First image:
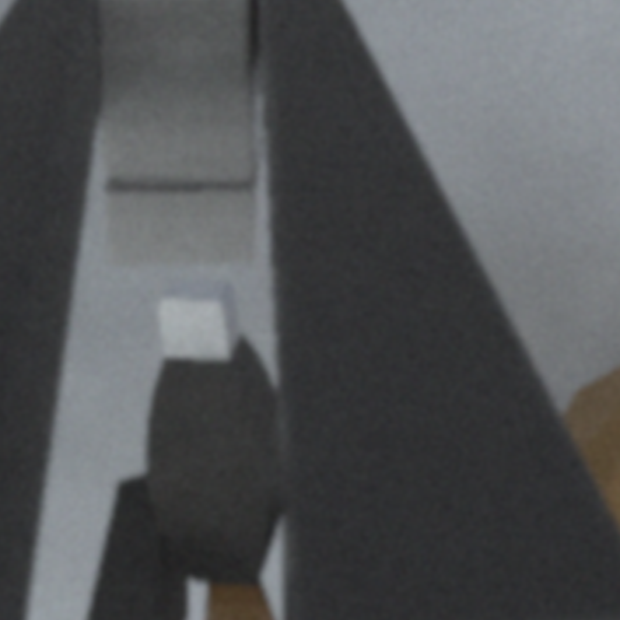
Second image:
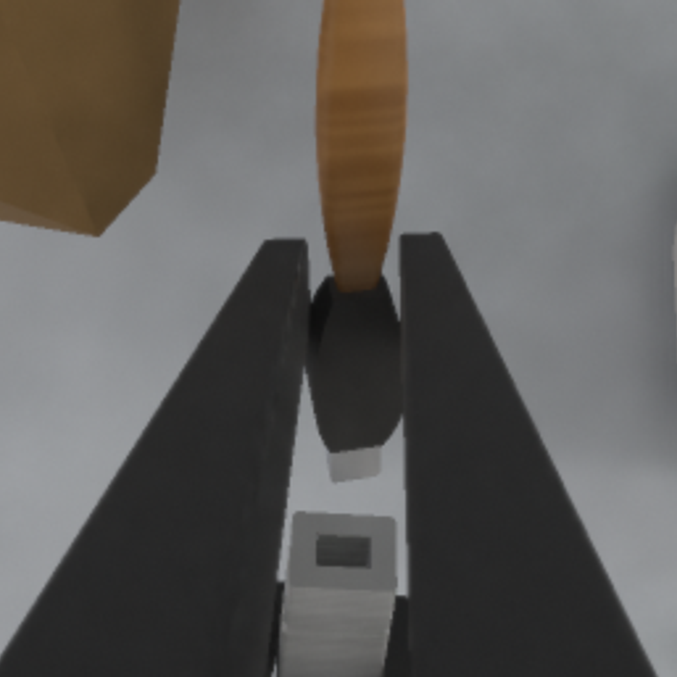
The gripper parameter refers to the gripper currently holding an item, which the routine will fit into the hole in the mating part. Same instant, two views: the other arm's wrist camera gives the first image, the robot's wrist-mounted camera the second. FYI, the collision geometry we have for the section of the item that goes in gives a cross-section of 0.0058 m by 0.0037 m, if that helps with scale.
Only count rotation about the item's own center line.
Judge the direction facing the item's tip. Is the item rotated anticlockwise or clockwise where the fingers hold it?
clockwise

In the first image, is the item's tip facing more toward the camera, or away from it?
toward

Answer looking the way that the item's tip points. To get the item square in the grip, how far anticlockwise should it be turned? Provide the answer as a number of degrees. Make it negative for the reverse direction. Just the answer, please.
-11
